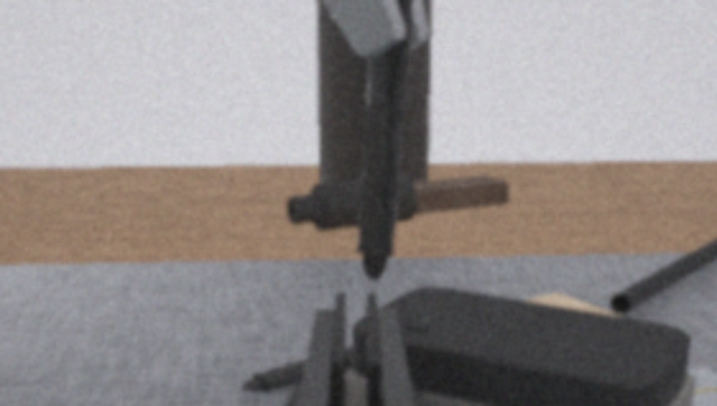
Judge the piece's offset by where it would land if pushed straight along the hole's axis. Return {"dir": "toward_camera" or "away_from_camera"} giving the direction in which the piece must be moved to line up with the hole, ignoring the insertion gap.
{"dir": "toward_camera"}

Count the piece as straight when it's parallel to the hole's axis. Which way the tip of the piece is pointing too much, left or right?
It points too much to the left.

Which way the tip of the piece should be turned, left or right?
It should be turned to the right.

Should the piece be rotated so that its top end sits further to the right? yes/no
no

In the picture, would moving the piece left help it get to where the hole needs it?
No

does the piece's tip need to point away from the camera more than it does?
yes
